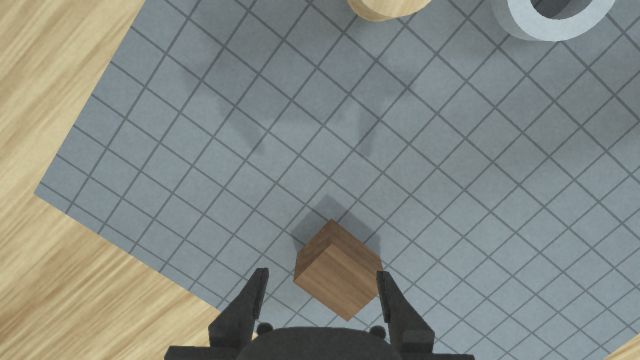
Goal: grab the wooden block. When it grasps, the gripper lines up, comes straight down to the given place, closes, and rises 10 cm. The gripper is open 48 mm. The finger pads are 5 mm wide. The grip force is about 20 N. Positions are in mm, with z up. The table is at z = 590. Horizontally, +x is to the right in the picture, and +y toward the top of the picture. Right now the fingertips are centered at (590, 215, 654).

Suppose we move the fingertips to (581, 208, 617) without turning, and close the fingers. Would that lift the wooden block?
No

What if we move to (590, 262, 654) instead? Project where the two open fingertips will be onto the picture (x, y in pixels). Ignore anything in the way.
(263, 173) and (382, 176)

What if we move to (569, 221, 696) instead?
(190, 324) and (329, 328)

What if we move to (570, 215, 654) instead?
(224, 271) and (331, 274)

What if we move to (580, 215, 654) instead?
(246, 271) and (353, 274)

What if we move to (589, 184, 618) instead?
(279, 283) and (365, 286)

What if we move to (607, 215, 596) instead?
(311, 215) and (393, 217)

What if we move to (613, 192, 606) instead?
(322, 260) and (405, 262)
